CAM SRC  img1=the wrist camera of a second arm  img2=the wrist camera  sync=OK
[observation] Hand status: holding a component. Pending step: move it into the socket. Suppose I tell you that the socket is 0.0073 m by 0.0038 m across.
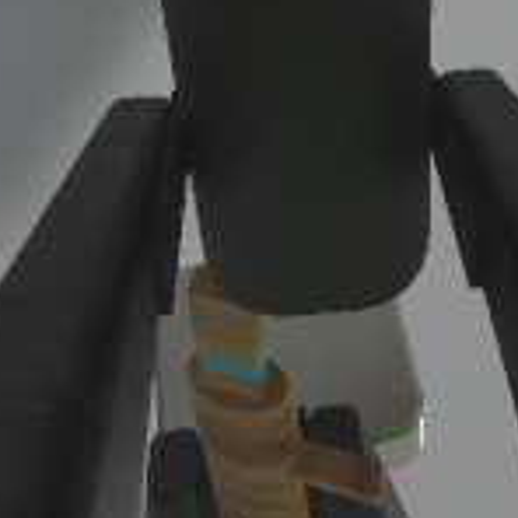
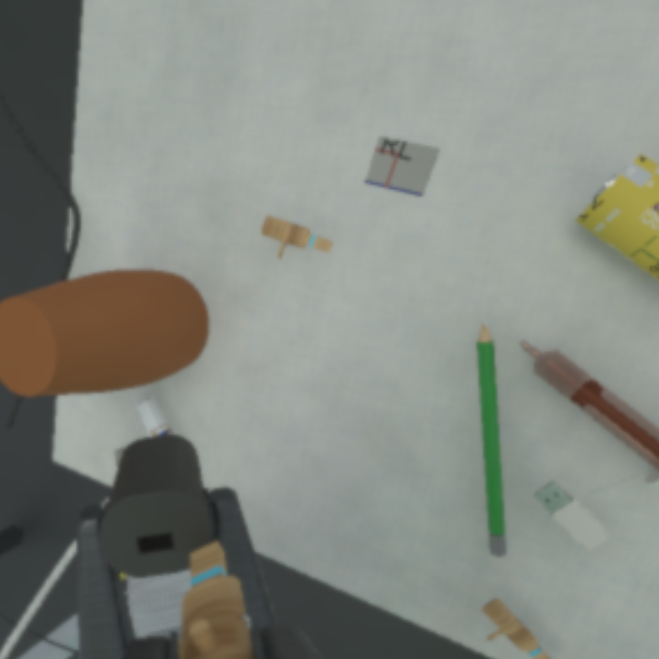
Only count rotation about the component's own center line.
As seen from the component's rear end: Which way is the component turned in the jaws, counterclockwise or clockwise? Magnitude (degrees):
21° counterclockwise
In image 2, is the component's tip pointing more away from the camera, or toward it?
Away
